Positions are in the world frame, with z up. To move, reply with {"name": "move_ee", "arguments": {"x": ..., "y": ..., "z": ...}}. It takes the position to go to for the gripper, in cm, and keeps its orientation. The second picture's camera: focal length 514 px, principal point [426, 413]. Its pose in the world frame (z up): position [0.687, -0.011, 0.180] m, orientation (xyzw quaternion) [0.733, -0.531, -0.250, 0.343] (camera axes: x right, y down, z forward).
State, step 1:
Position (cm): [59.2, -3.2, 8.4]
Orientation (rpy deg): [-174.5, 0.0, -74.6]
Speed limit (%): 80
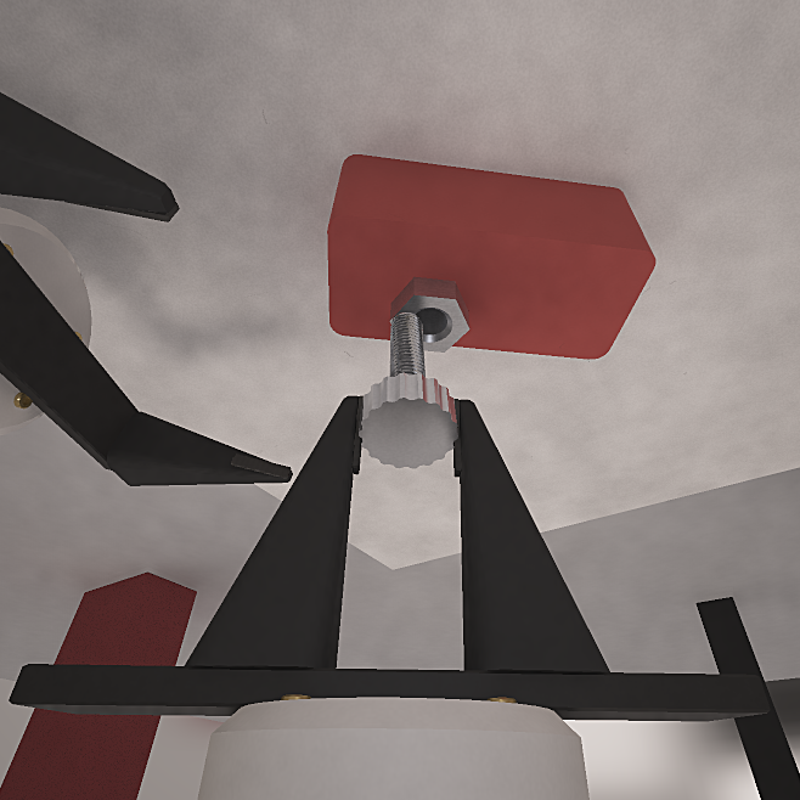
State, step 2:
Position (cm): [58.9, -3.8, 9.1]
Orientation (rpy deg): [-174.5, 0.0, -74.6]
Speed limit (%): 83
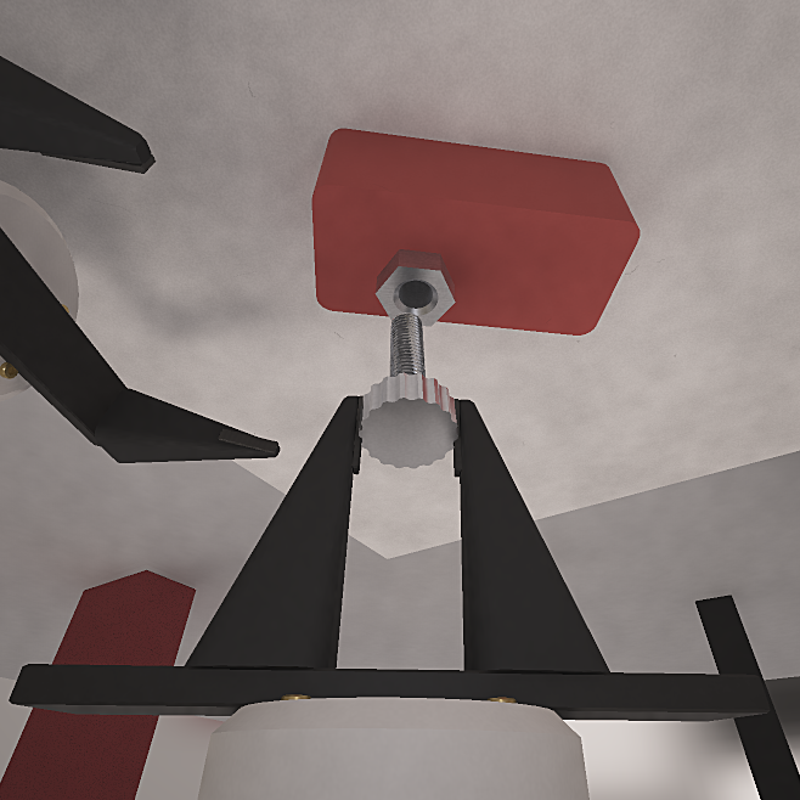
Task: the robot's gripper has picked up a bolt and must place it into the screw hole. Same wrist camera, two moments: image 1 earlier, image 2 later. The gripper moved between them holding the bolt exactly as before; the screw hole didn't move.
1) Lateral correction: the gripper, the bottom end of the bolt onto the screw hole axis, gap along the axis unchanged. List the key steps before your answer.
Now at [58.9, -3.8, 9.1]
Move by [0.4, -0.1, 0.0]
x: 58.9 + 0.4 = 59.3
y: -3.8 - 0.1 = -3.9
z: 9.1 + 0.0 = 9.1
=> {"name": "move_ee", "arguments": {"x": 59.3, "y": -3.9, "z": 9.1}}
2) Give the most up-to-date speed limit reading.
83%
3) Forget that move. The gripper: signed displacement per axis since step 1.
[-0.3, -0.6, 0.7]
